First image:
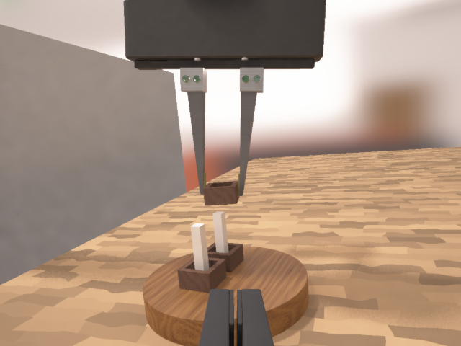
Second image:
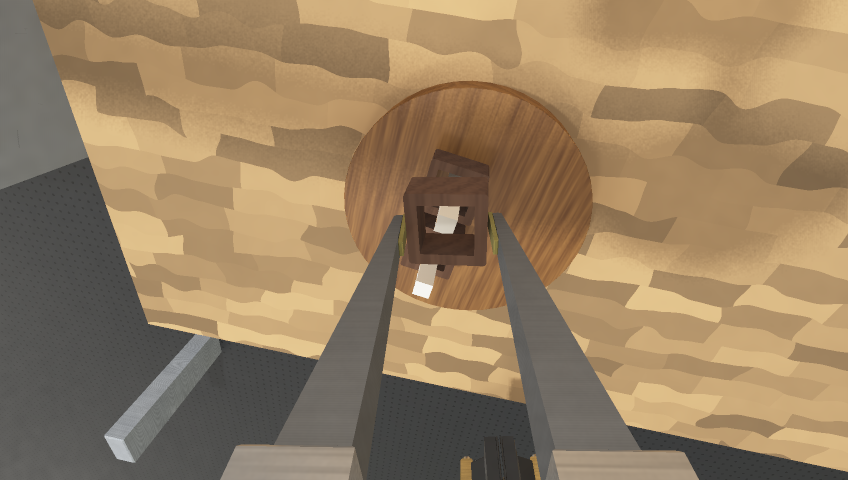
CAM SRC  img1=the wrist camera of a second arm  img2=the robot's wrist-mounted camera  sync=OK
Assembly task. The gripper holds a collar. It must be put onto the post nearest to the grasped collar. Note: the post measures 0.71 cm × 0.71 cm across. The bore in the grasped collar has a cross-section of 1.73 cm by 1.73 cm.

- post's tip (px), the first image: (218, 212)
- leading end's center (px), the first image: (222, 201)
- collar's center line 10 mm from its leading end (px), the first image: (221, 188)
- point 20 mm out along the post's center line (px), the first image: (216, 187)
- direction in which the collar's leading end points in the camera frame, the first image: [0.09, 0.99, 0.14]
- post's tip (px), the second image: (445, 225)
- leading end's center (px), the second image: (449, 211)
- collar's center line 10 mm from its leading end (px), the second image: (447, 226)
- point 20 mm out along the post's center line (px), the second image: (439, 255)
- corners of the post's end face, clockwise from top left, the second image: (439, 214), (457, 220), (451, 236), (433, 230)
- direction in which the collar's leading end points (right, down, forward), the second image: [0.15, -0.52, 0.84]
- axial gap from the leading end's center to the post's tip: 7 mm
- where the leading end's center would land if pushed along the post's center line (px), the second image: (451, 202)
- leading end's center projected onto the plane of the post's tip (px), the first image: (223, 209)

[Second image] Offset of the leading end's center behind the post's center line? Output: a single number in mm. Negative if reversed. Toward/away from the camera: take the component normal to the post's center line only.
-10

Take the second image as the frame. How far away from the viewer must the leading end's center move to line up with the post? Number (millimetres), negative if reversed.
10

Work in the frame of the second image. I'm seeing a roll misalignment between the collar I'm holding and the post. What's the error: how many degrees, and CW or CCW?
19° CCW

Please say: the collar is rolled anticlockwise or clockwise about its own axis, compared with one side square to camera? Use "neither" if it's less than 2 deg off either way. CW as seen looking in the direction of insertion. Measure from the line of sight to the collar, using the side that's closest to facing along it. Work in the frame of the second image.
anticlockwise

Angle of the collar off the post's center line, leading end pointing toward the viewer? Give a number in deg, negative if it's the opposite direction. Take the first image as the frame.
0
